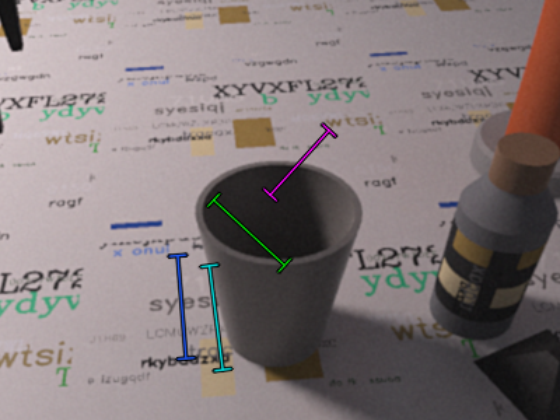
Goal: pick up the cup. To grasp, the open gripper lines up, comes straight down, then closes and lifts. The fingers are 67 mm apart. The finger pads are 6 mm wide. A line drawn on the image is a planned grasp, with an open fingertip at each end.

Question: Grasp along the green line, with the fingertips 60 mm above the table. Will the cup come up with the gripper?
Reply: Yes
